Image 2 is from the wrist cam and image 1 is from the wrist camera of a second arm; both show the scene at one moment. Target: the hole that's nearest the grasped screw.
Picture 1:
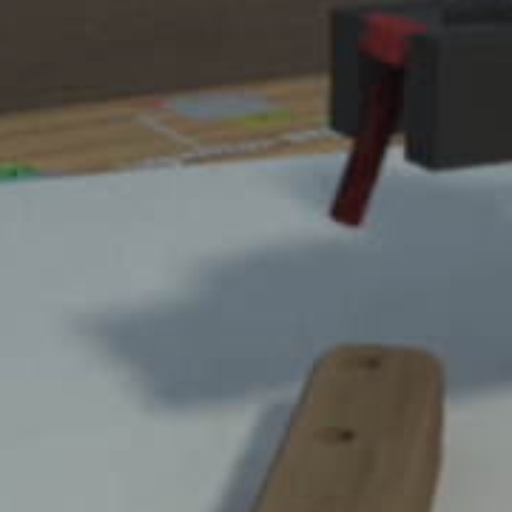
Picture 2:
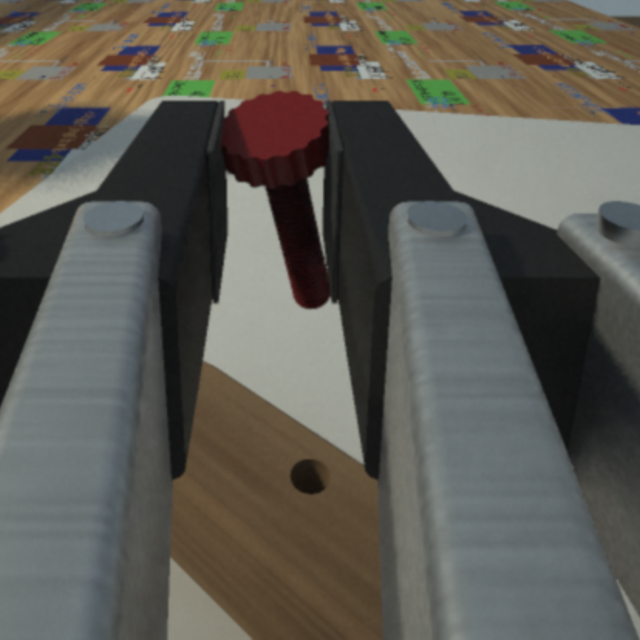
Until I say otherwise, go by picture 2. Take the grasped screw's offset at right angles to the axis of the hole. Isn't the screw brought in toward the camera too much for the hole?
Yes
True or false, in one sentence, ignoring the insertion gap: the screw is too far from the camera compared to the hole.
False, it is not too far from the camera.
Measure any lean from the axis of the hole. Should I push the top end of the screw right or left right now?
Right
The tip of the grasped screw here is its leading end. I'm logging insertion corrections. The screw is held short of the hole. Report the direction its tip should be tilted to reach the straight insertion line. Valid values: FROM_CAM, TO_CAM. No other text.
TO_CAM
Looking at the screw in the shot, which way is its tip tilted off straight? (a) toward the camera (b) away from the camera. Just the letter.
b
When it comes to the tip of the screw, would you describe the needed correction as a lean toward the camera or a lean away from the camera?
Toward
